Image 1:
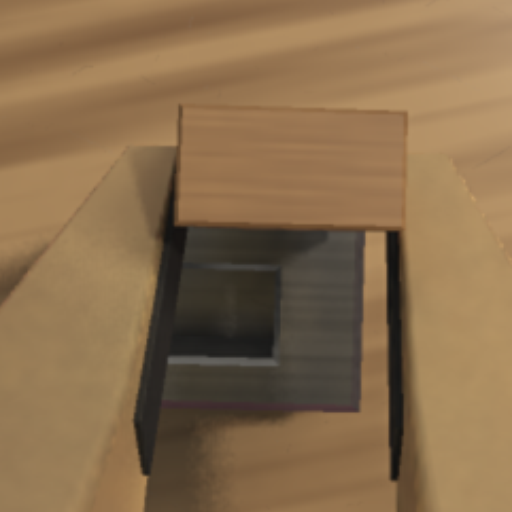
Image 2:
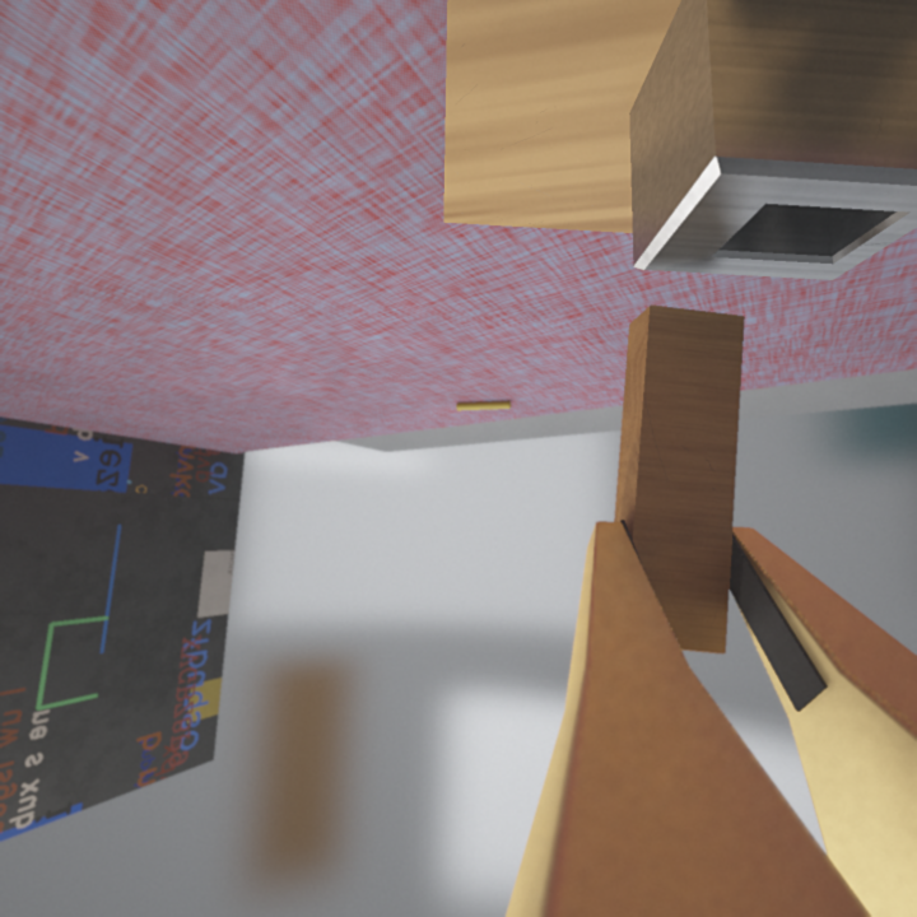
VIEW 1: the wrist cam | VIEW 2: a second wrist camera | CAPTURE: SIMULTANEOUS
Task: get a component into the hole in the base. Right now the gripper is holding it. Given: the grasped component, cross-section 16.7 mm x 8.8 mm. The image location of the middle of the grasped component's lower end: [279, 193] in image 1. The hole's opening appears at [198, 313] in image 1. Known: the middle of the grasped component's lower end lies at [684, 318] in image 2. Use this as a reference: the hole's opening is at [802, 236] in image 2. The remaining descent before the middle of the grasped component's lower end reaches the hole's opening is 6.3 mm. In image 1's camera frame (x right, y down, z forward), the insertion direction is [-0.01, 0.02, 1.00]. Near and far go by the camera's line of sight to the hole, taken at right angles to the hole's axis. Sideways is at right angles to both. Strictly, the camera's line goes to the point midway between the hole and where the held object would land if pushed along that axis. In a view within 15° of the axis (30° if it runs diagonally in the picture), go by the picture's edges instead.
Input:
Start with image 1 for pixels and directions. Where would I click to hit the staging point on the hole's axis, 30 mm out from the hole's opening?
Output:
[161, 355]

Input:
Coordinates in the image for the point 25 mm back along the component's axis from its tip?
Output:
[283, 185]

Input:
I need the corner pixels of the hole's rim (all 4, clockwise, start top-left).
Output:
[124, 267], [275, 271], [272, 359], [121, 355]

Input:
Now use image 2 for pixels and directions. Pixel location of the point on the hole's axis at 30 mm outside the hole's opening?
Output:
[819, 431]

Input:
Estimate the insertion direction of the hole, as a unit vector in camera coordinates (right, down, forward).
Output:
[0.03, -0.99, 0.15]

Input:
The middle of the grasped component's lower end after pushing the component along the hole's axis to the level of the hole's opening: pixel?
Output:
[682, 286]

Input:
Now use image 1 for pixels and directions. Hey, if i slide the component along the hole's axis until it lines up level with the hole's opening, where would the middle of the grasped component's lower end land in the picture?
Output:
[282, 191]

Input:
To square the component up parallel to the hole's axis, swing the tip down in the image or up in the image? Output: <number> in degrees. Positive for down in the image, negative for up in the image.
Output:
-4

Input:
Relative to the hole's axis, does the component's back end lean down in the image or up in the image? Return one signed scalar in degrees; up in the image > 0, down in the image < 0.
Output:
4

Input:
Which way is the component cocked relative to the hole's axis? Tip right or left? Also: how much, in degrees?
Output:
4° left

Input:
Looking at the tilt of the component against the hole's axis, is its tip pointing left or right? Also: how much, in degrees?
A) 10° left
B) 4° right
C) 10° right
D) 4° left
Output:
D

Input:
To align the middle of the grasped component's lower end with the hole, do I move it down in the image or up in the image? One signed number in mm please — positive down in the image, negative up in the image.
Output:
15

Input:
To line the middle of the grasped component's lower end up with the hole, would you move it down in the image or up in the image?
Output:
Down
